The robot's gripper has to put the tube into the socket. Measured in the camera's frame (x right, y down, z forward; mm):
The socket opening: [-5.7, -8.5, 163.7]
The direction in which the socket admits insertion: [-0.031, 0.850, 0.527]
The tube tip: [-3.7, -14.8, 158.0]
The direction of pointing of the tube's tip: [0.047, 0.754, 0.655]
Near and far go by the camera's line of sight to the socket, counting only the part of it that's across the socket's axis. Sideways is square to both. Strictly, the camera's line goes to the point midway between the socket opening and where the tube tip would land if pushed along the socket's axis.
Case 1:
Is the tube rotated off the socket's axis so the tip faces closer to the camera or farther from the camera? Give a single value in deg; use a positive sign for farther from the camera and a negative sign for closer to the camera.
+9.1
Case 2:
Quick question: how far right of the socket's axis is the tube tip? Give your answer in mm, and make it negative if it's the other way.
+1.7
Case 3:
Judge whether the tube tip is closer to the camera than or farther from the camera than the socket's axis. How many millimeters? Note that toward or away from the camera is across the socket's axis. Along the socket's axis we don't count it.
Closer, 1.6 mm
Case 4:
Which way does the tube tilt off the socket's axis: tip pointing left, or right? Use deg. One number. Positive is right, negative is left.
+4.6
